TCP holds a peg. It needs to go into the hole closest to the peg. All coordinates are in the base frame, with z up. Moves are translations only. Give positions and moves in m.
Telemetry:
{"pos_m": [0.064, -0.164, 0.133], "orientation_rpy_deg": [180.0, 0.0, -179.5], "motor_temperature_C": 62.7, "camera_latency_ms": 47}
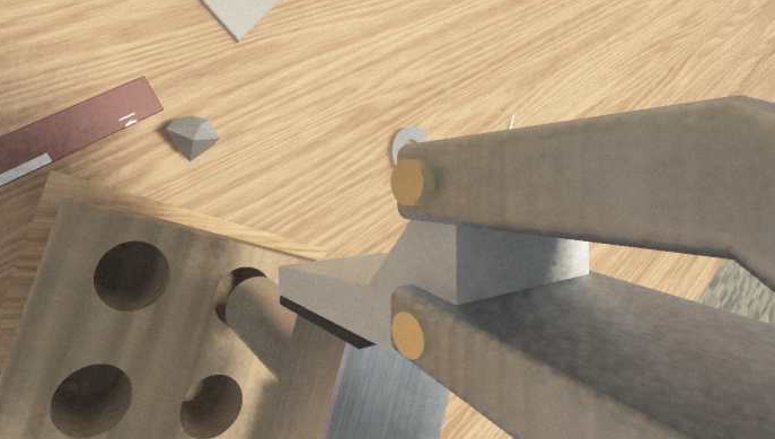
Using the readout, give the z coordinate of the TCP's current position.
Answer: 0.133 m

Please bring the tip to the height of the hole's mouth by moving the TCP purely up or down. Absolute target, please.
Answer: [0.064, -0.164, 0.125]
